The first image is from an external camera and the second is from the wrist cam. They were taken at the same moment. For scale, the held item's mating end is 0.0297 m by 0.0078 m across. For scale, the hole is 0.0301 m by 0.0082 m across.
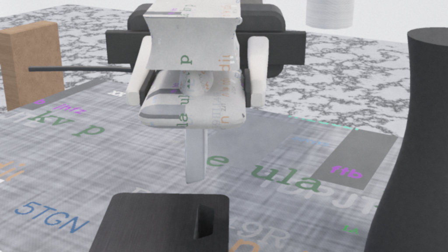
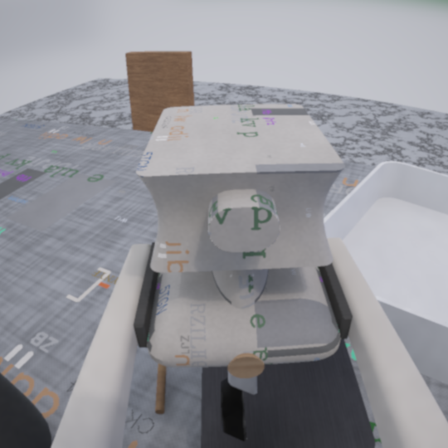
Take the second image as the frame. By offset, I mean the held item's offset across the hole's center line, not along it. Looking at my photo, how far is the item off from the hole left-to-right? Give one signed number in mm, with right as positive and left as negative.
+3.1 mm
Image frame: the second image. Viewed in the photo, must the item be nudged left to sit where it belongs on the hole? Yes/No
Yes
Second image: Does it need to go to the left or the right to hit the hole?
left
